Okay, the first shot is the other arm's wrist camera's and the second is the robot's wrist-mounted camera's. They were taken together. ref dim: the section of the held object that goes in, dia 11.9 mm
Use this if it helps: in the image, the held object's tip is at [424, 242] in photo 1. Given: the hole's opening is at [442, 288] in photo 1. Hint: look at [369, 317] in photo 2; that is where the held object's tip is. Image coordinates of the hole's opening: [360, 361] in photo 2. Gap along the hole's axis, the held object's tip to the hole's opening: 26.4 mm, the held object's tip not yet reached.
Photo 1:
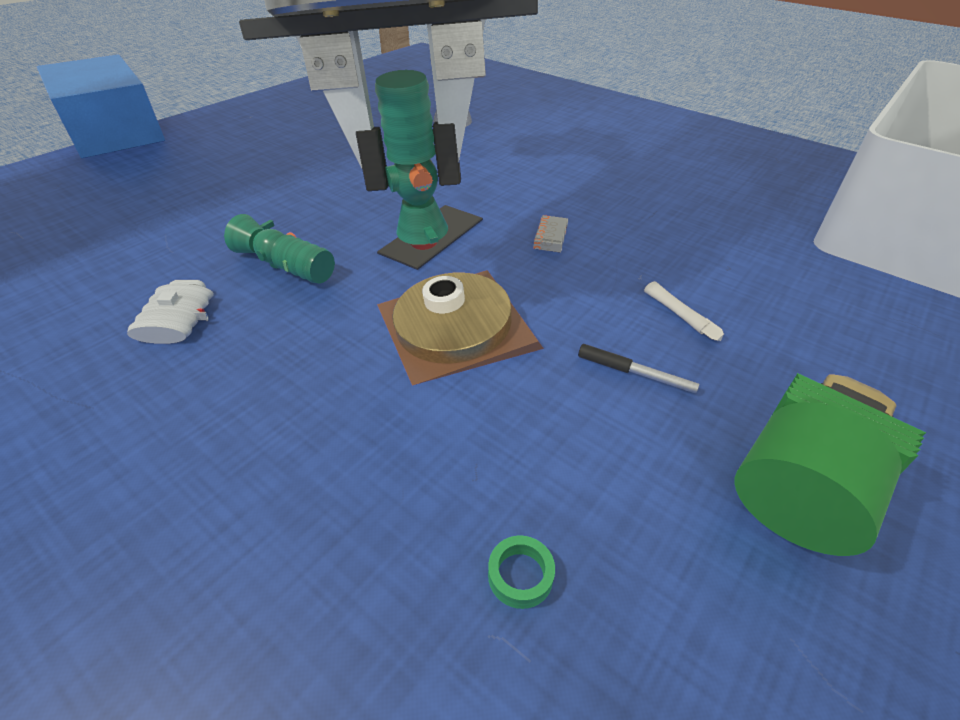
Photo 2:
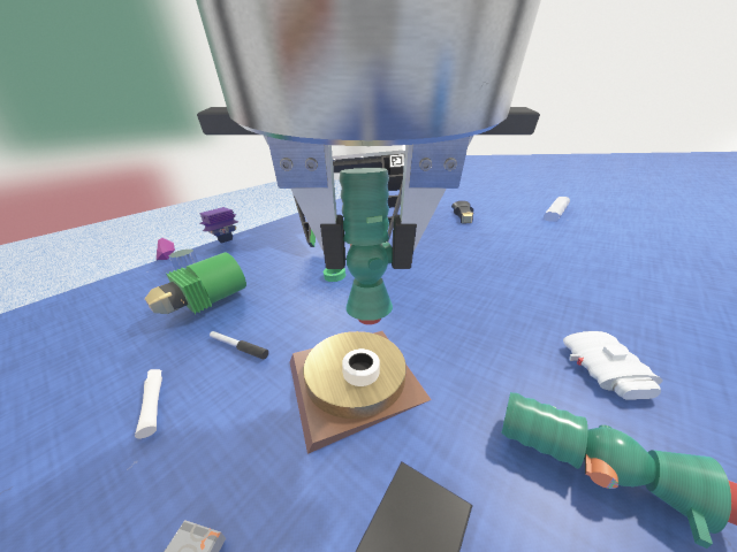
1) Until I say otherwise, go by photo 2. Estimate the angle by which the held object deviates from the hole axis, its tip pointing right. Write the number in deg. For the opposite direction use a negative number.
2.0
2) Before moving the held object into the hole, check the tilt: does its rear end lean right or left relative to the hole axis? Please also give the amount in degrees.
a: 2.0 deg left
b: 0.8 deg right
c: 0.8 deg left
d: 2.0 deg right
a
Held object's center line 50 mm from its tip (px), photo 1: [407, 126]
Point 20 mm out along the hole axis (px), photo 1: [436, 252]
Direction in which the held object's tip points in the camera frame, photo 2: [0.04, 0.90, 0.44]
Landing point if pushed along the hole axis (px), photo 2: [369, 359]
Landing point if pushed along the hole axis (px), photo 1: [433, 290]
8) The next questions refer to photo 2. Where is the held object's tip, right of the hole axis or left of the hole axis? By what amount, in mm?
Right, 4.5 mm
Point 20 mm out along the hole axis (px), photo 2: [360, 330]
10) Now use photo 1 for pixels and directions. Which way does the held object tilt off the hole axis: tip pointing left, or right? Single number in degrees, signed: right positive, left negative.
-2.0
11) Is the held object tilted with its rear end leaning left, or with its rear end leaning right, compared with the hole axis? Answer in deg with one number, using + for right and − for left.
2.0
